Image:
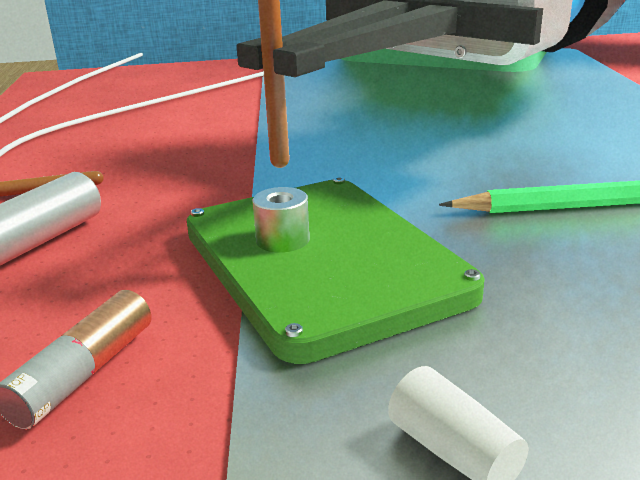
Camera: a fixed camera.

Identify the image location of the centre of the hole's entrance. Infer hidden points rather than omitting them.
(280, 197)
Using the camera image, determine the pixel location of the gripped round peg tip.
(280, 167)
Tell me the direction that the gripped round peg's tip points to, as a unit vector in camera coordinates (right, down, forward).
[0.04, 0.88, 0.47]
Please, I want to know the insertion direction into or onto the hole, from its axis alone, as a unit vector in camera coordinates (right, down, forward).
[0.04, 0.89, 0.46]
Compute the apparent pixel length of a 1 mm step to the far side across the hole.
1.1
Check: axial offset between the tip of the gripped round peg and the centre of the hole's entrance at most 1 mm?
No
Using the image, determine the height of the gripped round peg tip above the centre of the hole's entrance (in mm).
10.2
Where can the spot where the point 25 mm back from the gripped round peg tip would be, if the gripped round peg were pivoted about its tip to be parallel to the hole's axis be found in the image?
(275, 97)
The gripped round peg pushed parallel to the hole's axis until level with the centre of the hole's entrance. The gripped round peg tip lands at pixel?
(282, 193)
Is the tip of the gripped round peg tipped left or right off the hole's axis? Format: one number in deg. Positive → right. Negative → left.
0
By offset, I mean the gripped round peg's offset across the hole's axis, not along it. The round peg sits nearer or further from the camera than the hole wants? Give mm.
Further, 3.0 mm.
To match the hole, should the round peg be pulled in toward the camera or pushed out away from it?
Pulled in
